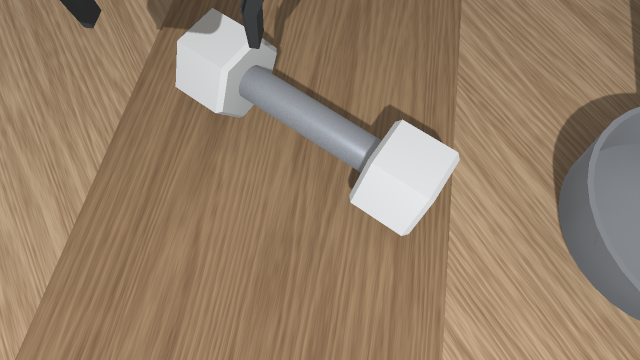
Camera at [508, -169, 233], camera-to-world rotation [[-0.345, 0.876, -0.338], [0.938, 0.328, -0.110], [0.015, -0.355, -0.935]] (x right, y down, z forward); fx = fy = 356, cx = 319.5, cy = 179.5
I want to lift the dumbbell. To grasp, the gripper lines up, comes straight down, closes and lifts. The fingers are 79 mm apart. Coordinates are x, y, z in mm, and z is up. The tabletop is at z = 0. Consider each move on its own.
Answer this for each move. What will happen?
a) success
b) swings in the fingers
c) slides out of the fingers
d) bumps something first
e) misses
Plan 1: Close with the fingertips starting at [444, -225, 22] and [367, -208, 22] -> a
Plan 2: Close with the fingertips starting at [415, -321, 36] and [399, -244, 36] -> d
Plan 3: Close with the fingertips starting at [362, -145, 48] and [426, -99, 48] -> c
